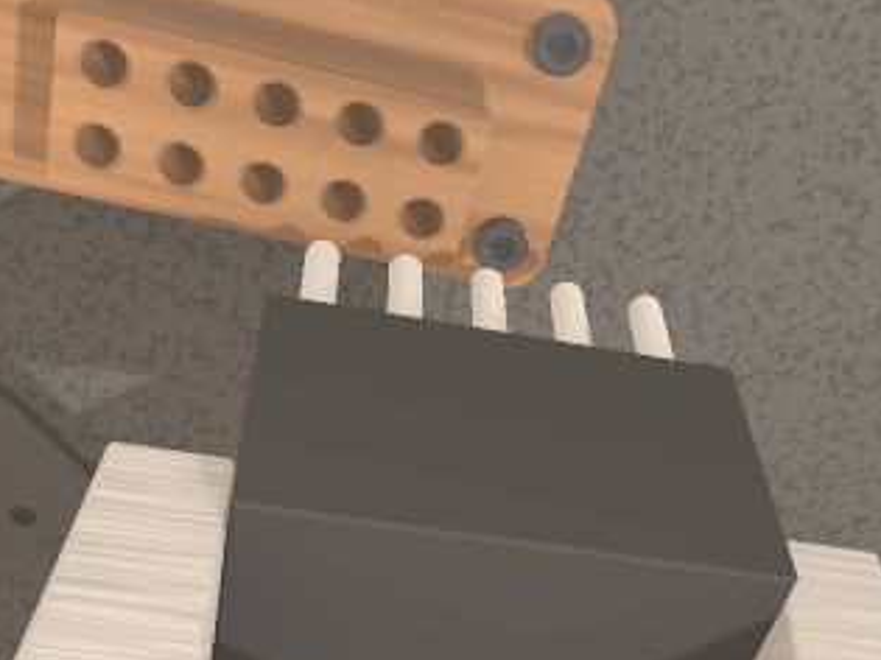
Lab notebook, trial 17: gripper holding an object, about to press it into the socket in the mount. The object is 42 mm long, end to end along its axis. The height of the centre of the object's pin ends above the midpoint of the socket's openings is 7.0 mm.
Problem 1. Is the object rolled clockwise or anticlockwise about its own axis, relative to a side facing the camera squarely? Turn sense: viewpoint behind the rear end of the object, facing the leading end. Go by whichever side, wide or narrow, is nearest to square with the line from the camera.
clockwise

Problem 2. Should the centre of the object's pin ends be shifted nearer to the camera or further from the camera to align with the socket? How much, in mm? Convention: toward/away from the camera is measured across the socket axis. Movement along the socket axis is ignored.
nearer, 13.6 mm

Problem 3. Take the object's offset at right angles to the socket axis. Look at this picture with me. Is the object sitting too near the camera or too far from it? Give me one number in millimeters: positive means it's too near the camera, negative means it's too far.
-13.6 mm

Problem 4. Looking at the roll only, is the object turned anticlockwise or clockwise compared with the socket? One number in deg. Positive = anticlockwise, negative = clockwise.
+3

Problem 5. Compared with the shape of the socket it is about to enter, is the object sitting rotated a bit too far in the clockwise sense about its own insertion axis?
No

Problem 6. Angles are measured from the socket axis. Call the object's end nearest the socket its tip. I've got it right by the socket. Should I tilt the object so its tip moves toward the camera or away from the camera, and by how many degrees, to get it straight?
Tip away from the camera, 4°

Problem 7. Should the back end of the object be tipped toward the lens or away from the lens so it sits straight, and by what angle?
Toward the lens, 4°

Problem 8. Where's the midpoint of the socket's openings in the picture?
(268, 147)

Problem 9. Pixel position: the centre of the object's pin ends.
(477, 316)

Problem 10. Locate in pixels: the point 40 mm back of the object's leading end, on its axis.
(496, 606)

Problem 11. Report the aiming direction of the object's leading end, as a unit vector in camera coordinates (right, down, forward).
[-0.03, -0.66, 0.75]

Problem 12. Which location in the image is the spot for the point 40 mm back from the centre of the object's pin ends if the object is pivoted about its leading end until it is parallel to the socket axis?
(506, 577)

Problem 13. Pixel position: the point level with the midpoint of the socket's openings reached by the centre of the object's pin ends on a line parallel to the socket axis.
(474, 283)
